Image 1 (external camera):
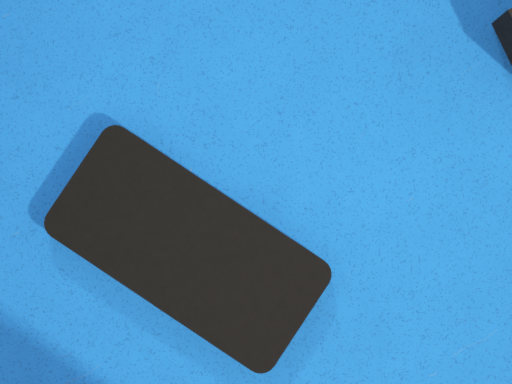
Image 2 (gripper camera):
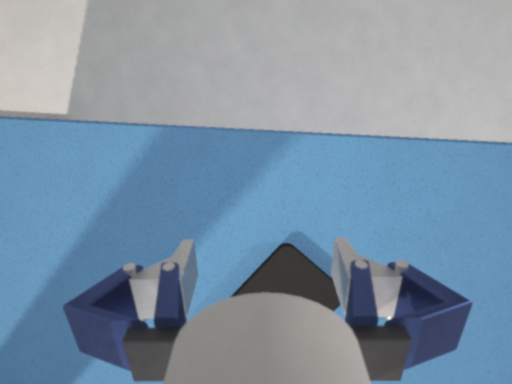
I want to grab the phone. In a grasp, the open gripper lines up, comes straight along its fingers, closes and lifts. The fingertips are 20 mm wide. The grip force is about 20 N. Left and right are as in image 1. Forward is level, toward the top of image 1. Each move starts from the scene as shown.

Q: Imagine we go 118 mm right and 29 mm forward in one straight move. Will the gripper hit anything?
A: No.

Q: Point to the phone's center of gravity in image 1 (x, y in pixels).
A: (188, 248)

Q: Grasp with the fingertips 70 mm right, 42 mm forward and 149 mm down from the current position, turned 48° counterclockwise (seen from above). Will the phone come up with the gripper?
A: No.

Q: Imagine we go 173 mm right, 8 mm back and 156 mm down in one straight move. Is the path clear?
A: No.
